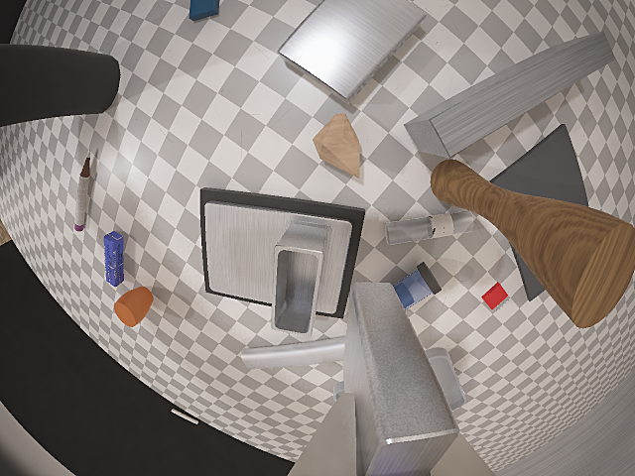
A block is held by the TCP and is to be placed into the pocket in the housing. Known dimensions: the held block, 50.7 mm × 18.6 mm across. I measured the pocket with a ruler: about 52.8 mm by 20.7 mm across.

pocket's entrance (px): (294, 295)
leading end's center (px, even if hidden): (366, 329)
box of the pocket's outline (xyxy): [274, 248, 319, 334]
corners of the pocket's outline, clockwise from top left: (278, 248), (319, 255), (308, 334), (274, 328)
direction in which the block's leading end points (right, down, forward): [0.02, -0.29, 0.96]
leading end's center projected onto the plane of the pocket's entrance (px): (364, 303)
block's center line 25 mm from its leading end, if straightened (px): (368, 370)
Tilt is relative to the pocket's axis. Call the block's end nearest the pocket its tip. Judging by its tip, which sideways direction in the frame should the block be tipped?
Right
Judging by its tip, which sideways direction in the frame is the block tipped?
Left
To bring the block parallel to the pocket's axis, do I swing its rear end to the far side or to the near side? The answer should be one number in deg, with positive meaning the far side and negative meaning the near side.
5
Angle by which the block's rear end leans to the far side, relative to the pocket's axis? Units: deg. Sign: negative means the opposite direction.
-5
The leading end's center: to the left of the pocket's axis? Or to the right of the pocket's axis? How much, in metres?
right, 0.0377 m
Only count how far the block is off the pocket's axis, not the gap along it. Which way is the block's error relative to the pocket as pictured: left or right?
Right
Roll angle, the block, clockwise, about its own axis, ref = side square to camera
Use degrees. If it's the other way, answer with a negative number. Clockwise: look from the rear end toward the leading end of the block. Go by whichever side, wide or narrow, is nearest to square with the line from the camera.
17
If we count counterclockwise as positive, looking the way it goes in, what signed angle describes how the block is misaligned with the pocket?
6°
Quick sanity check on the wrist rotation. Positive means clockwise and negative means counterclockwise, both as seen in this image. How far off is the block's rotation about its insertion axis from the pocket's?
-6°
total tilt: 7°
